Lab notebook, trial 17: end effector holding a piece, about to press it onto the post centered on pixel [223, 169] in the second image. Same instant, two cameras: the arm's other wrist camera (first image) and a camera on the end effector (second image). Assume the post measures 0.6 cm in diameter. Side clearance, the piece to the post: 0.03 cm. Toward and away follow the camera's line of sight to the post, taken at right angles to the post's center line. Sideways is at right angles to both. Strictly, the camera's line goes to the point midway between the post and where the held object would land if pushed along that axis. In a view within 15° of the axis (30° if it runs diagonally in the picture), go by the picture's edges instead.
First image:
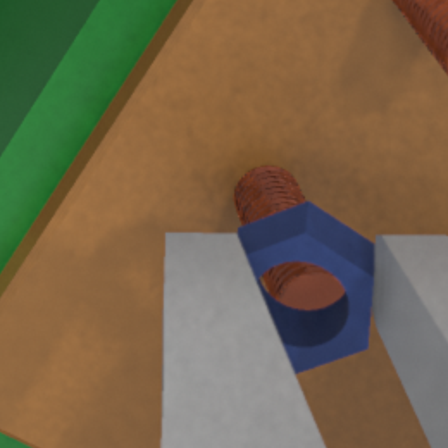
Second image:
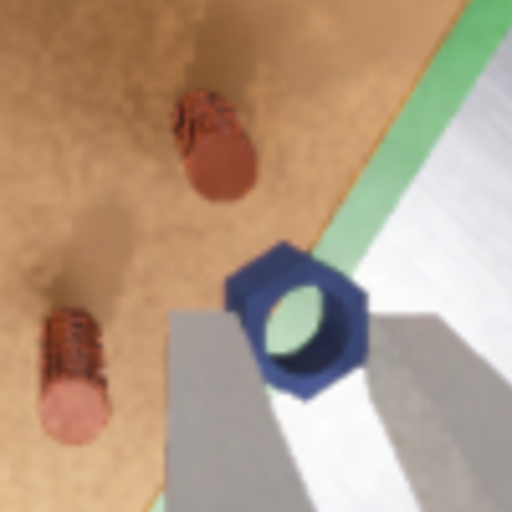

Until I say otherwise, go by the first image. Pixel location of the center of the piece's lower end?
(303, 268)
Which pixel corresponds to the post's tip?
(314, 306)
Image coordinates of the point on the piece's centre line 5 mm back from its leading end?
(300, 303)
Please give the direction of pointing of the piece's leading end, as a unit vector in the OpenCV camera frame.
[0.24, -0.28, 0.93]
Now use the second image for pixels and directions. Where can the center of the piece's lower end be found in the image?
(280, 310)
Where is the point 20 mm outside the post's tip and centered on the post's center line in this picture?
(253, 237)
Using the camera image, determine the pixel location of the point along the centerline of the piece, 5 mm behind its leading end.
(307, 331)
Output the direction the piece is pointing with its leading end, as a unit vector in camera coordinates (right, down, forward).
[-0.21, -0.10, 0.97]
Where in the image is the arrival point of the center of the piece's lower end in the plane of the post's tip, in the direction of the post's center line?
(264, 273)
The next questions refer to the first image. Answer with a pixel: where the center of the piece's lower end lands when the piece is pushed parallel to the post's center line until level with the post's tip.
(276, 207)
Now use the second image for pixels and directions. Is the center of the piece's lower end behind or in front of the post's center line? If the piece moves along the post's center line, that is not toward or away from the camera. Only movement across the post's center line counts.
behind
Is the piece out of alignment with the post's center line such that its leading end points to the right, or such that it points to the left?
left
